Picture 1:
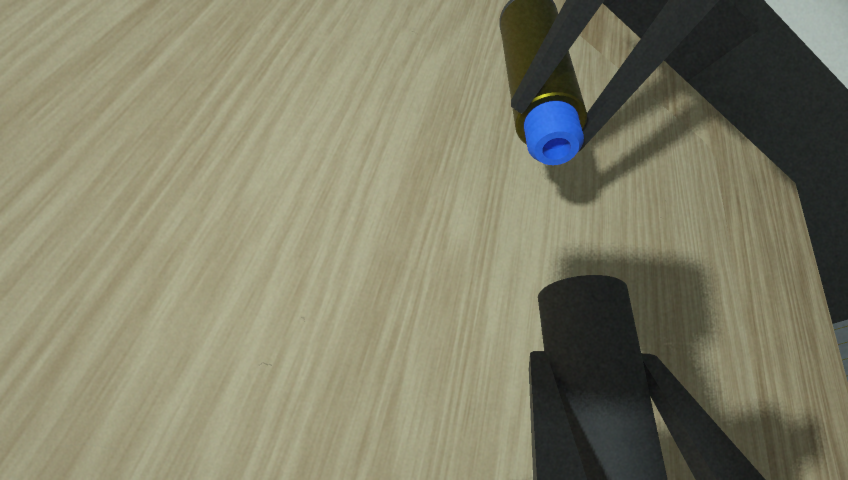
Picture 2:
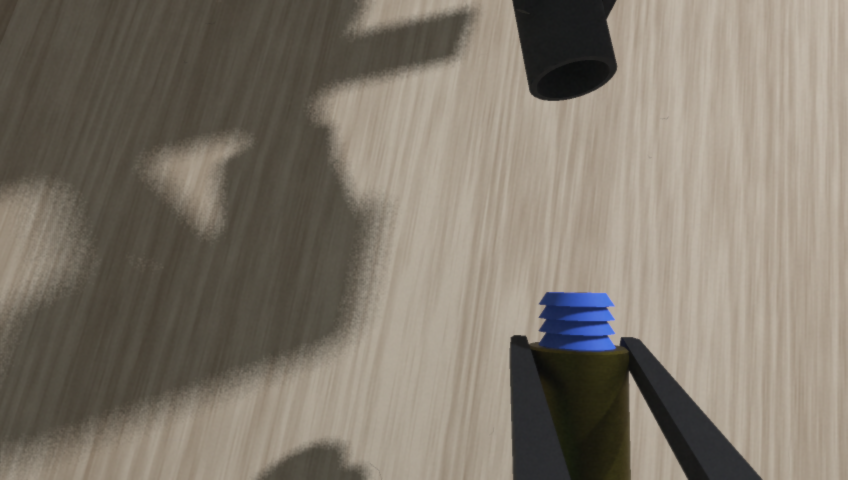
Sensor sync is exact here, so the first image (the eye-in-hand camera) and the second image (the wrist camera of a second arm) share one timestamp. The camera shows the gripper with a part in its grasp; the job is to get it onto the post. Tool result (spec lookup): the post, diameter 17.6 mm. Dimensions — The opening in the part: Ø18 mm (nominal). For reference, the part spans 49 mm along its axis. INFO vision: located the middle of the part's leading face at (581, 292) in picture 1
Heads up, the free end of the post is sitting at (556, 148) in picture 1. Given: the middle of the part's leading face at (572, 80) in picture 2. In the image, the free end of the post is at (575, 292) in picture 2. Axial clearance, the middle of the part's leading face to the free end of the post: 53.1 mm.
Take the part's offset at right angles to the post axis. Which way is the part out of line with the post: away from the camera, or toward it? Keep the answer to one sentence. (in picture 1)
It is out of line away from the camera.
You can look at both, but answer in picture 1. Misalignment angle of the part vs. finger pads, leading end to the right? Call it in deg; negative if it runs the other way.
-2
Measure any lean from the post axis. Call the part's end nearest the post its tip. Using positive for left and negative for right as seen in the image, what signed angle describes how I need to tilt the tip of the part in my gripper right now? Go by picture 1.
2°
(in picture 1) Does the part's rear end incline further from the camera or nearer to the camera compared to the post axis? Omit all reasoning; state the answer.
further
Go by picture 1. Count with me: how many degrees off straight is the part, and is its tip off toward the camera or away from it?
11 degrees, toward the camera.
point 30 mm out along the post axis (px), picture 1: (572, 220)
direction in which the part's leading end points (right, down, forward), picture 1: [-0.01, -0.88, 0.47]
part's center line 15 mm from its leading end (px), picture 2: (561, 27)
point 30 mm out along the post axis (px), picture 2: (574, 169)
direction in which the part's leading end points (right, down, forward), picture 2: [0.13, 0.97, -0.22]
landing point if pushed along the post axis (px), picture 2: (574, 292)
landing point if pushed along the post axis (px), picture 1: (552, 151)
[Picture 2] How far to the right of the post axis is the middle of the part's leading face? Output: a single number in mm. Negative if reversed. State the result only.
-0.3
